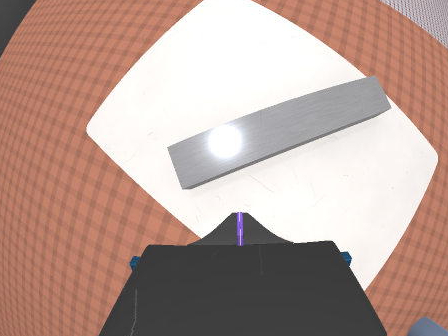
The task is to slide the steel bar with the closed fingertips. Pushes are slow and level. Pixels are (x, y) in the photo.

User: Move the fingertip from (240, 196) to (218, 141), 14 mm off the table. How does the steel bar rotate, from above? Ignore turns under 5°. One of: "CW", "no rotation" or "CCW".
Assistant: CW
